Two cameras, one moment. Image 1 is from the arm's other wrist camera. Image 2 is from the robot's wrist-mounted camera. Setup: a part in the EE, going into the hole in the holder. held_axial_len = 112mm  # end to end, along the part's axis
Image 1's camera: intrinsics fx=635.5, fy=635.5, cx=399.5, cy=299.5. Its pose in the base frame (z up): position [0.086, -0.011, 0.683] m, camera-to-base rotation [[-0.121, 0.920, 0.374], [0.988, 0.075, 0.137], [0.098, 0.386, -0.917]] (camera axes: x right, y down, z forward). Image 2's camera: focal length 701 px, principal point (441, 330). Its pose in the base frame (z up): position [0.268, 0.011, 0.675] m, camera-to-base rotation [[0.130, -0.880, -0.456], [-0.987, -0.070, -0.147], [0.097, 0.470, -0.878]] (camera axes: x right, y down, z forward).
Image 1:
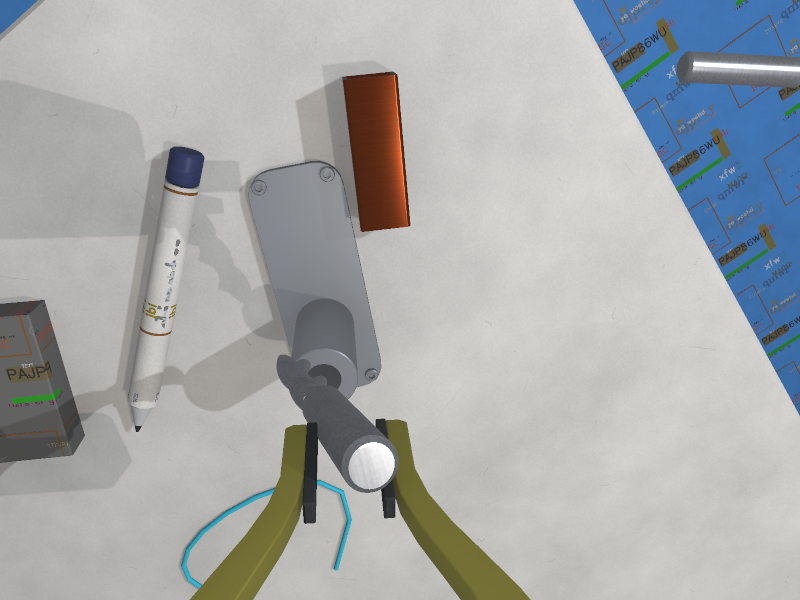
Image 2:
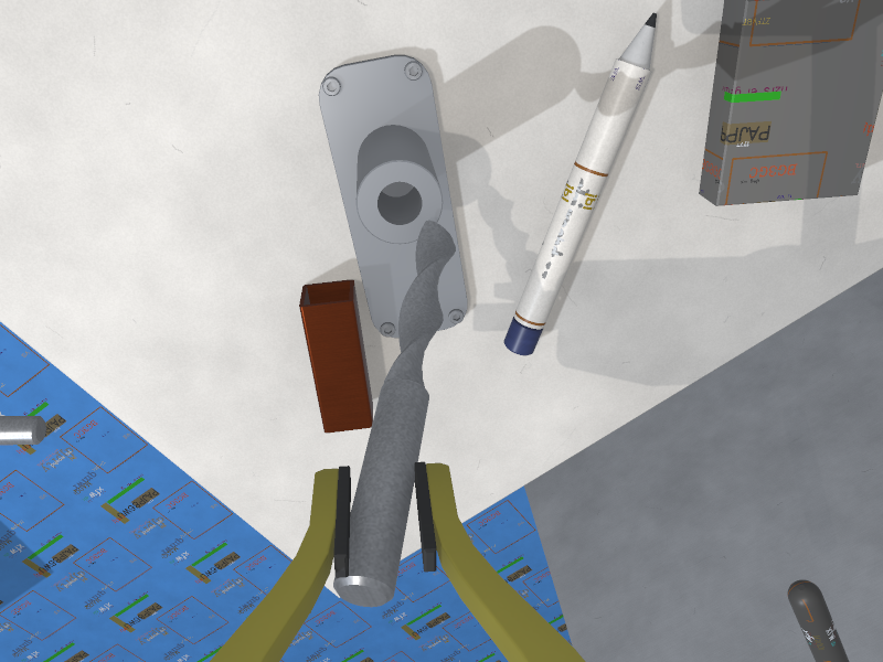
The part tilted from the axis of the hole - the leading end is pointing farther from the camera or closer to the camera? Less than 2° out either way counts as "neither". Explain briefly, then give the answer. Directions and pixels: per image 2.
Leading end at (439, 233)
50 mm back along its center line: (413, 356)
If it were straight, that would be at (459, 307)
The difference has a component of 45.2 px farther from the camera
At about 3.62 px/mm, that's 45.2 / 3.62 = 12.5 mm
Its tail end leans asin(12.5 / 50) = 14° that way, so its leading end points closer to the camera
Answer: closer
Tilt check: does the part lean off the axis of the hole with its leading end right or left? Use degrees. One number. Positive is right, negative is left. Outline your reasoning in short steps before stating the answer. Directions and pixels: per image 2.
Leading end at (439, 233)
50 mm back along its center line: (413, 356)
If it were straight, that would be at (459, 307)
The difference has a component of 55.6 px left
At about 4.13 px/mm, that's 55.6 / 4.13 = 13.5 mm
Its tail end leans asin(13.5 / 50) = 16° that way, so its leading end points right
Answer: 16
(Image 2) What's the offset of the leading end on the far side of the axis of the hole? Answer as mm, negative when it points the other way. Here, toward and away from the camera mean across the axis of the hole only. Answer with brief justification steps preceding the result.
Image 2: leading end at (439, 233), hole at (399, 203)
Image 1: leading end at (290, 365), hole at (323, 379)
Let g be the gap along the axis, d the offset away from image 2's camera, and s the offset to the right in image 2
s ≈ 9.6 mm
In image 2 it looks 10.2 mm out along the axis: 0.31 g + 0.95 d - 0.07 s = 10.2
In image 1 it looks -4.8 mm out along the axis: 0.5 g - 0.84 d + 0.22 s = -4.8
Solving: g = 3.5 mm, d = 10.3 mm
Answer: 10.3
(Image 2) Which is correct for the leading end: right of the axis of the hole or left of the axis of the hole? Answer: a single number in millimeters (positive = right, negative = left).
9.6
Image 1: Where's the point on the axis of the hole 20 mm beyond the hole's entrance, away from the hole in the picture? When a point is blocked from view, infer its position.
(322, 408)
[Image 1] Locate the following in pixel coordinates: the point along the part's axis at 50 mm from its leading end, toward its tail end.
(315, 396)
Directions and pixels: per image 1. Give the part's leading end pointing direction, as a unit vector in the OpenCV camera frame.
[-0.31, -0.08, 0.95]
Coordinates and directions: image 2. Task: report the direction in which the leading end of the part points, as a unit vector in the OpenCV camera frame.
[0.13, -0.71, 0.70]
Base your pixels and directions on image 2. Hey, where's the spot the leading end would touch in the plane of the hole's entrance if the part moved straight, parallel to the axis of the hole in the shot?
(438, 229)
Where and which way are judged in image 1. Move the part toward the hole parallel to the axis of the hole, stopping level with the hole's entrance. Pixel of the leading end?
(291, 361)
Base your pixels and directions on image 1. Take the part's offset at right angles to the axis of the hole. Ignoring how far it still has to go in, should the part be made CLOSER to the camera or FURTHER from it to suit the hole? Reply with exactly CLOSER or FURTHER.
FURTHER
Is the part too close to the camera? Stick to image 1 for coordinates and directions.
Yes.
